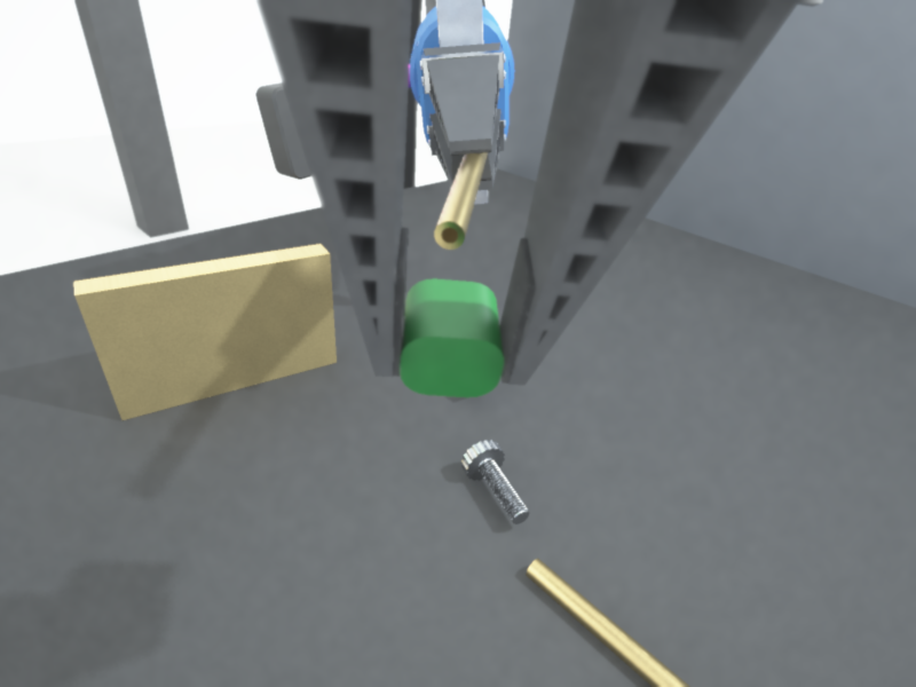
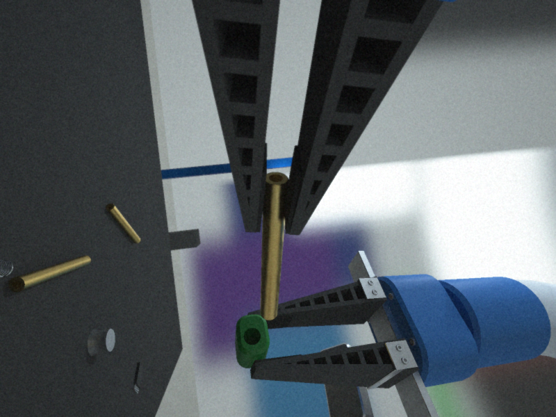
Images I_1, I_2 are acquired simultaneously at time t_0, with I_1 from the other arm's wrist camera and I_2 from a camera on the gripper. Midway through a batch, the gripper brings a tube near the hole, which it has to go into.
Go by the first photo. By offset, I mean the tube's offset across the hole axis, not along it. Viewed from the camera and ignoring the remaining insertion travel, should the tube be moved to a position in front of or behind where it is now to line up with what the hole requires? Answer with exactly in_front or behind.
behind
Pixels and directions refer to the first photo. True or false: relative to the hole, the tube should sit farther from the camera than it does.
True
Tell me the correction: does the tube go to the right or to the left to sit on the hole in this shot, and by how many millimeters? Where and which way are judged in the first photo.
To the left, 2 millimeters
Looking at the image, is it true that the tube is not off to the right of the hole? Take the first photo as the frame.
No
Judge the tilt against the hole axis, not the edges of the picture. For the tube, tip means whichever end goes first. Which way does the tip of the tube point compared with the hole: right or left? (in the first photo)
Left
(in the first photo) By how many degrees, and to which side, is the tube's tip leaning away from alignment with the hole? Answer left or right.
9 degrees, left
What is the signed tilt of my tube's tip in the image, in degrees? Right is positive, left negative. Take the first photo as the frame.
-9°
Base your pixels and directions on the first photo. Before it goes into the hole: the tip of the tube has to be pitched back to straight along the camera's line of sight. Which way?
Away from the lens
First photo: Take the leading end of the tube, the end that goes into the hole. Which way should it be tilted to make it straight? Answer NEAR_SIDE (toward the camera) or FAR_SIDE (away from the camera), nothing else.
FAR_SIDE
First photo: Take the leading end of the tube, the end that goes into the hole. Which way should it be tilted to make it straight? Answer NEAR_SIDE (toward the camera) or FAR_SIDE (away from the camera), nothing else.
FAR_SIDE
